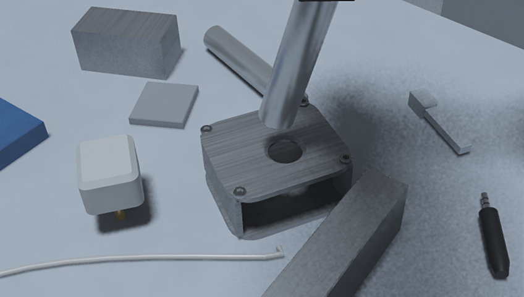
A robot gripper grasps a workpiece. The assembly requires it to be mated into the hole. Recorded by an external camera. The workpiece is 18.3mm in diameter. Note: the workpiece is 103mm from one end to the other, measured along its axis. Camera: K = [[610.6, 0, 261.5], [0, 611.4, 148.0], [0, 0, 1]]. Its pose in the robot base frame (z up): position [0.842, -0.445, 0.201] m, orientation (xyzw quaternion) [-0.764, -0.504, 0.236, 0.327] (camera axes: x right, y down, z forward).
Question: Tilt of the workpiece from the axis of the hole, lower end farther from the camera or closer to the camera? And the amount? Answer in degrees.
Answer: 0°
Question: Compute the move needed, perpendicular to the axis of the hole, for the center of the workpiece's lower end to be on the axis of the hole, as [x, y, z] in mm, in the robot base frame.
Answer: [1.9, 4.7, 0.0]
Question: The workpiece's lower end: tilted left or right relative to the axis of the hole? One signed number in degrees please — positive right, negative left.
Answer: -16
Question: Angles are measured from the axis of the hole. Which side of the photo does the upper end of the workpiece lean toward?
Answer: The right.
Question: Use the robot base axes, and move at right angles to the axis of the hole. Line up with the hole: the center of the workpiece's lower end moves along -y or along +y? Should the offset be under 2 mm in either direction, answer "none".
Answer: +y
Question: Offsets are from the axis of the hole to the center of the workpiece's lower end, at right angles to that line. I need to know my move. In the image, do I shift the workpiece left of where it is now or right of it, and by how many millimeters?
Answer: Right of it, 5.1 mm
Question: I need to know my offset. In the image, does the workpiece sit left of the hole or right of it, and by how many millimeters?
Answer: Left of it, 5.1 mm
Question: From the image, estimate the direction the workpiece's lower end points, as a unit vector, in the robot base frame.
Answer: [-0.11, -0.25, -0.96]
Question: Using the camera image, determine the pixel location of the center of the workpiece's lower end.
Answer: [274, 120]
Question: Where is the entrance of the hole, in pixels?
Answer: [285, 149]
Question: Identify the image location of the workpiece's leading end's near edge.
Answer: [274, 129]
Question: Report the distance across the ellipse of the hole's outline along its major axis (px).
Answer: 35
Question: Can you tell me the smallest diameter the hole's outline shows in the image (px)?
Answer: 24
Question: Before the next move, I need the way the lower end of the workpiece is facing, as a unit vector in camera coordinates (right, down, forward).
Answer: [-0.24, 0.71, 0.66]
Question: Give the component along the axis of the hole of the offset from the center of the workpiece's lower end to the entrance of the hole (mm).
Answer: 19.9
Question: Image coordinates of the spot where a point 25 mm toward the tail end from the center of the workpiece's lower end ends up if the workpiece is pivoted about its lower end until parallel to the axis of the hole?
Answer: [274, 79]
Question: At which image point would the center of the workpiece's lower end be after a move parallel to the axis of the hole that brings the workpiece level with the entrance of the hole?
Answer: [275, 149]
